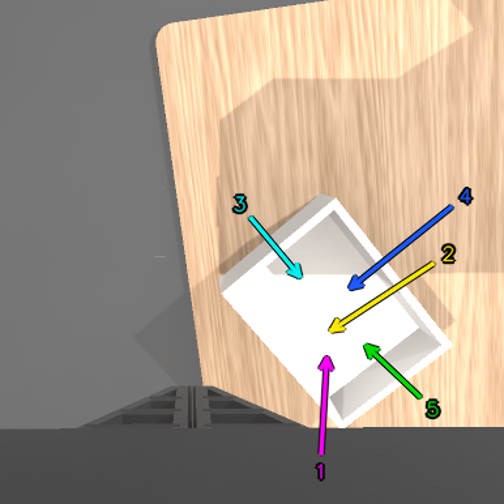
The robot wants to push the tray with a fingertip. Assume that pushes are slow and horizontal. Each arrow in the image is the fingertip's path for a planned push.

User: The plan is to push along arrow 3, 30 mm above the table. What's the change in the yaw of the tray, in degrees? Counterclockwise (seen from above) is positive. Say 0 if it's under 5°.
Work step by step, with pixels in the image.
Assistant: The push goes from (251, 218) to (299, 276).
In the image, it goes mostly down.
The center of mass is at (328, 309). Projected to the push's height, it's at (335, 317).
The push's line passes through the center of mass.
Pushing down, through the center of mass, slides it with almost no turn.
Answer: 0
